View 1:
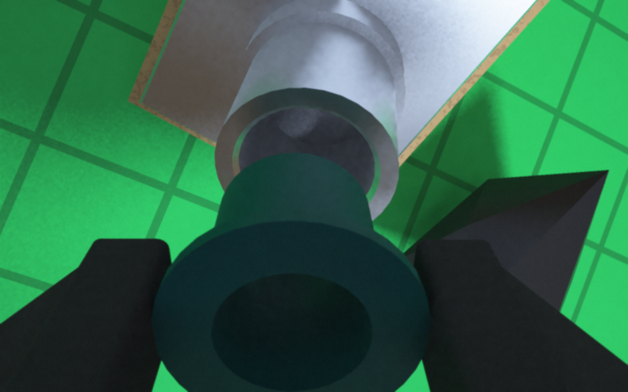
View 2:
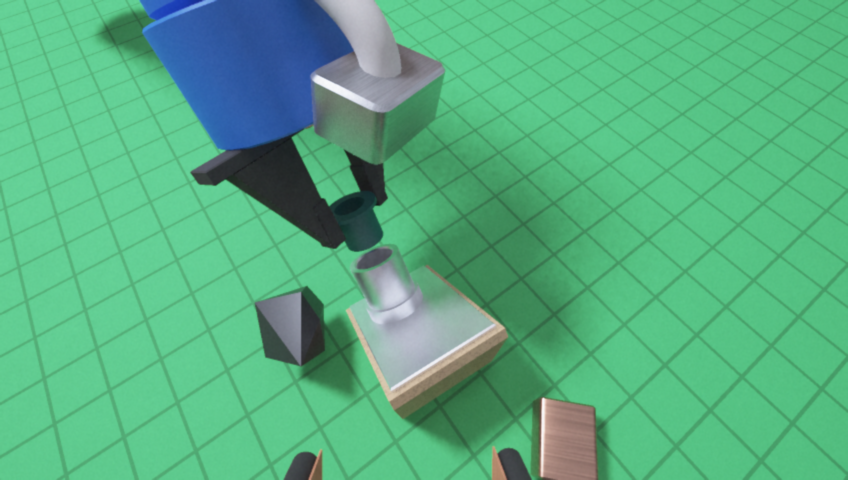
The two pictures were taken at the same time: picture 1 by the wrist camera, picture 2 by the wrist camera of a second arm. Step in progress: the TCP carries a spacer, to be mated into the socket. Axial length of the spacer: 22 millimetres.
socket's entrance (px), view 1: (305, 171)
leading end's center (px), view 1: (294, 220)
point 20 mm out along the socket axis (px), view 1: (288, 264)
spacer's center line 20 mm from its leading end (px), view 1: (292, 324)
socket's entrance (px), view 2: (373, 257)
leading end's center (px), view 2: (365, 239)
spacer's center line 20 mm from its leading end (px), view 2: (350, 208)
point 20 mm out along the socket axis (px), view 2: (358, 226)
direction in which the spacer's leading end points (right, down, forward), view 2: [0.29, 0.78, 0.56]
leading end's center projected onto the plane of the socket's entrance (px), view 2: (374, 257)
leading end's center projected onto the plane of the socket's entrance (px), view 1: (304, 171)

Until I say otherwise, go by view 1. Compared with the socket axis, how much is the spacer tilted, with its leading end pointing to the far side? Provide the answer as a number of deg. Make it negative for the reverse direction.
9.6

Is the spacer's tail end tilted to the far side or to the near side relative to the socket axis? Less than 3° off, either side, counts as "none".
near side

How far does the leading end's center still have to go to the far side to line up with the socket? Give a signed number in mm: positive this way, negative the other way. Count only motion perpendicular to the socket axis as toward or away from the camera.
0.0

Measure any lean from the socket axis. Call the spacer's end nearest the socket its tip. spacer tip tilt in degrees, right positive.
-5.2
